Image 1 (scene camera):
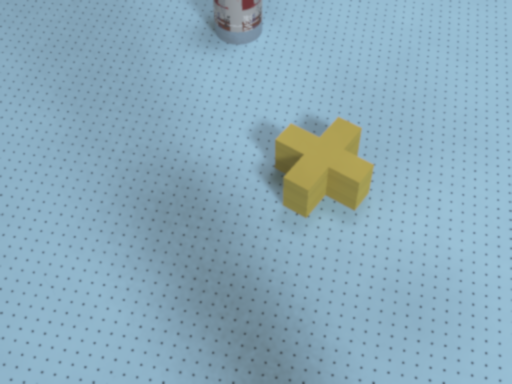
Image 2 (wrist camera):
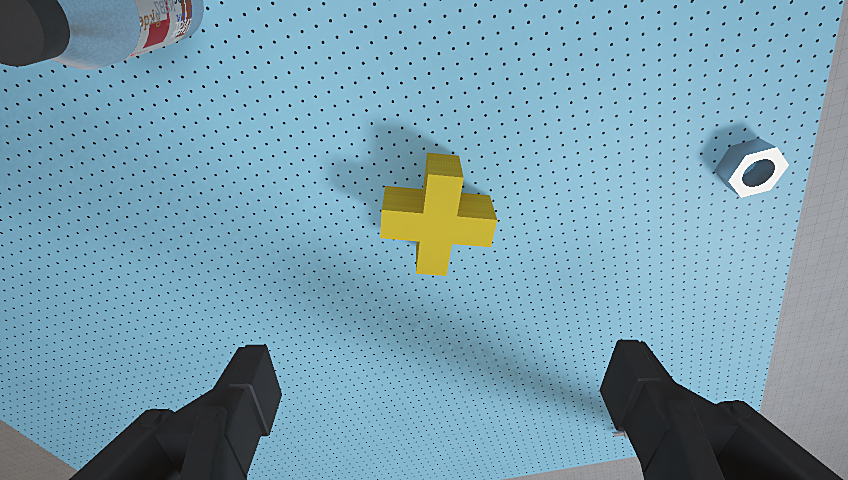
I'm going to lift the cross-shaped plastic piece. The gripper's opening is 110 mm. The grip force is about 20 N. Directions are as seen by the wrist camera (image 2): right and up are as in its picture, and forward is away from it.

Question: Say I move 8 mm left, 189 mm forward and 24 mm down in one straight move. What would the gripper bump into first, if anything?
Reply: Nothing

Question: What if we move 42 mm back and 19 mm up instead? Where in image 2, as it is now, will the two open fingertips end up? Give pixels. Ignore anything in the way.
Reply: (211, 343) and (685, 337)

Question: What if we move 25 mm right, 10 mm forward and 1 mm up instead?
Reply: (354, 357) and (662, 353)
